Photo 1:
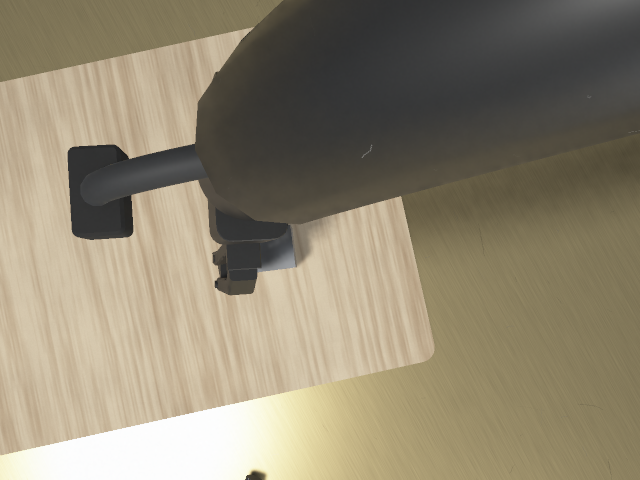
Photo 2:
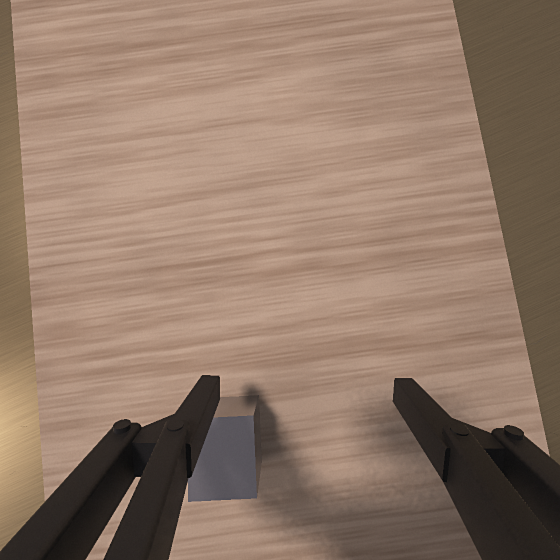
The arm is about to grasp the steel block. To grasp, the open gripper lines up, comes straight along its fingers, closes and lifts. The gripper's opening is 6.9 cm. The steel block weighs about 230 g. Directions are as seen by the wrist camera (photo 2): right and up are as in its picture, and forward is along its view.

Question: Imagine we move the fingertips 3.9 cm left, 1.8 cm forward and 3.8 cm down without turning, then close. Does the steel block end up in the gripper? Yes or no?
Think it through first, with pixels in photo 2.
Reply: Open fingertips: [142, 456] and [293, 459]
Their height above the table: 1.7 cm
Way in: clear.
The fingers overlap it by 1.6 cm from their tips.
Width at the pads: 2.7 cm
Once gripped, the pads press on it head-on.
Weight: about 230 g
Center of mass: [227, 442]
The pads can hold that.
Answer: Yes
